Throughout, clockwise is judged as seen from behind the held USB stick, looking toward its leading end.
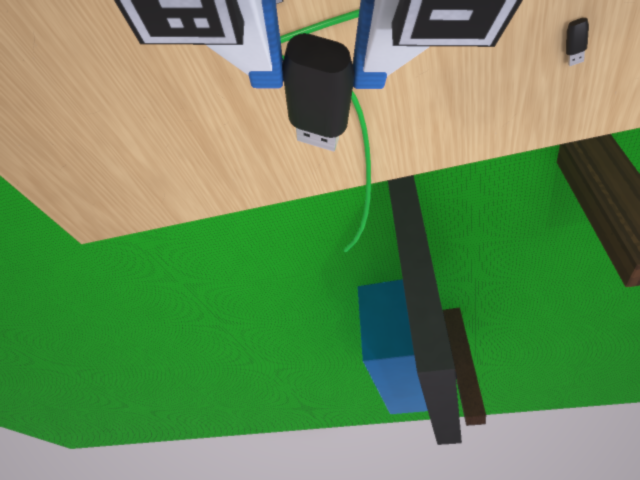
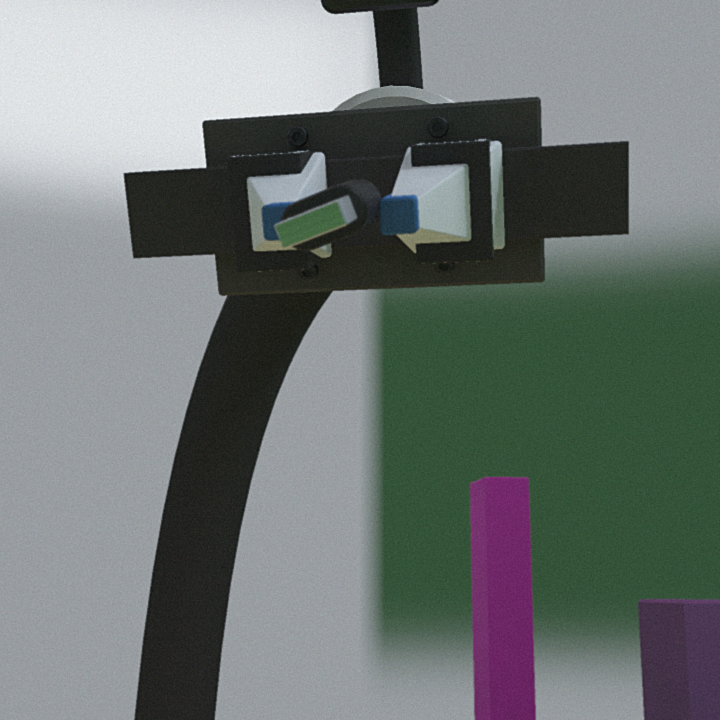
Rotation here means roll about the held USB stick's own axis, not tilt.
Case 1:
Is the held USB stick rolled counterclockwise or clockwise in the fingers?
clockwise
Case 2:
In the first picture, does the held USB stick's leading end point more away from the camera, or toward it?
away
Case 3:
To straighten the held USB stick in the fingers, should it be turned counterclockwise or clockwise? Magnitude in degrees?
counterclockwise, 18°
